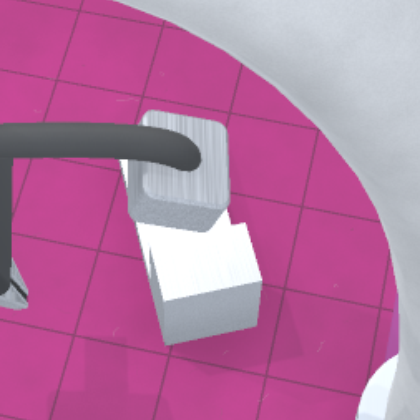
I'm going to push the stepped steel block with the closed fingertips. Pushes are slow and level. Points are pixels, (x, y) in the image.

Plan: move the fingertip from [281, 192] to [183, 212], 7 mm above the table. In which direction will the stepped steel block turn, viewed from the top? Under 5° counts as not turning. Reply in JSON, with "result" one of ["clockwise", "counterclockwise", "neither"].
{"result": "counterclockwise"}
